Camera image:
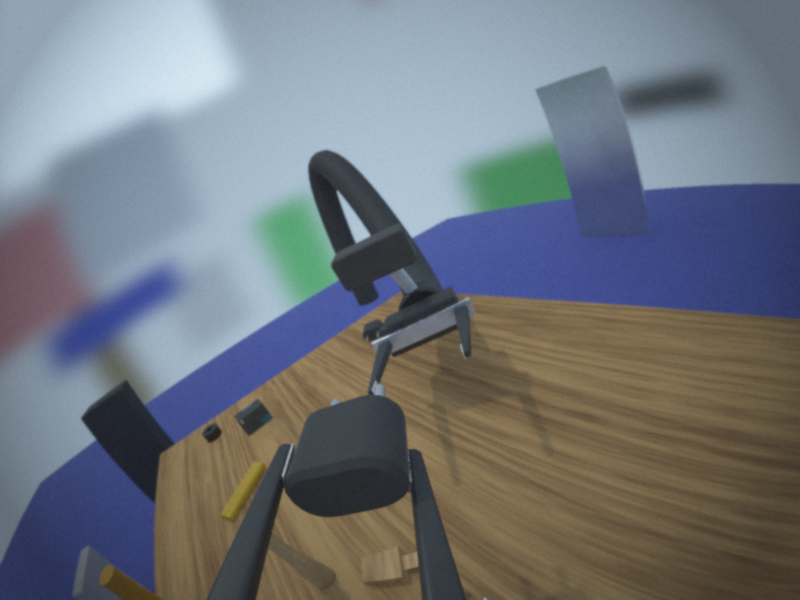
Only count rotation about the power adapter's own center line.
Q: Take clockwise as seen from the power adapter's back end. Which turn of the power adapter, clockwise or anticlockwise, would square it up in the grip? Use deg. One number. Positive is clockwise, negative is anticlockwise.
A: 25
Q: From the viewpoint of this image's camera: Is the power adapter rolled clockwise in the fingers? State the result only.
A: No
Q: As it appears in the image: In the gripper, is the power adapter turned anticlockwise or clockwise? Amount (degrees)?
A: 25° anticlockwise
